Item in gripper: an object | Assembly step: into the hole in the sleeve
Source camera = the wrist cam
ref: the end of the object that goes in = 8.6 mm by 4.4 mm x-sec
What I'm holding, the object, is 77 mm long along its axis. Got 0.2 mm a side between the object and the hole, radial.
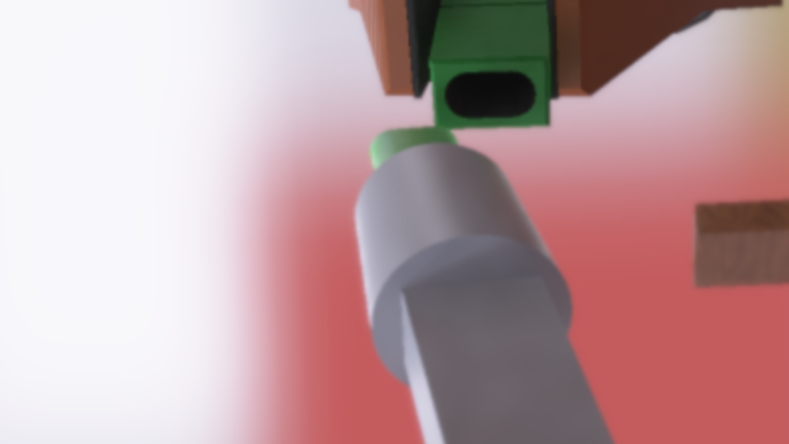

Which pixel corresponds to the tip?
(413, 147)
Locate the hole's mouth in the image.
(490, 94)
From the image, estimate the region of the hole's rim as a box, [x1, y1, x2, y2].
[444, 70, 535, 118]
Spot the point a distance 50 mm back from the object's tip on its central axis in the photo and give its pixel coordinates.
(503, 408)
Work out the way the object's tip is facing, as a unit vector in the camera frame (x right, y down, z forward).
[-0.18, -0.53, 0.83]
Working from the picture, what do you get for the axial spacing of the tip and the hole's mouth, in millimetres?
5.1 mm
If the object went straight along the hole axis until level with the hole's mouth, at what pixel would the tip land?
(417, 127)
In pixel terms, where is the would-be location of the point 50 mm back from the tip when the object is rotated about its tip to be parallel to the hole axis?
(359, 414)
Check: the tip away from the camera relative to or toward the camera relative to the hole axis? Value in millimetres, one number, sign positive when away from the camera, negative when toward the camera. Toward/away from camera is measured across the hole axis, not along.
4.7
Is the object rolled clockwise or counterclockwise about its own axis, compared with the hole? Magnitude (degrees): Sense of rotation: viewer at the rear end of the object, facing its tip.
Clockwise, 2.0 deg
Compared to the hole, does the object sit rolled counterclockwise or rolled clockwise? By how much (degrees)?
Clockwise, 2.0 deg
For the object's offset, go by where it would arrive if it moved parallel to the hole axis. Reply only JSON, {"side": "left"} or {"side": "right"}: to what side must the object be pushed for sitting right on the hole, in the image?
{"side": "right"}
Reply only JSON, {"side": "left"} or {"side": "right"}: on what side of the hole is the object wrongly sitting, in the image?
{"side": "left"}
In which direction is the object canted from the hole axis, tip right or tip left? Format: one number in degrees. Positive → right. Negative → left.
-11.7
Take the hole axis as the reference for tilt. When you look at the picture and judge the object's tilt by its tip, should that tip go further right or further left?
The tip should go further right.
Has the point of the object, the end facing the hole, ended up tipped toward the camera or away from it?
Away from it
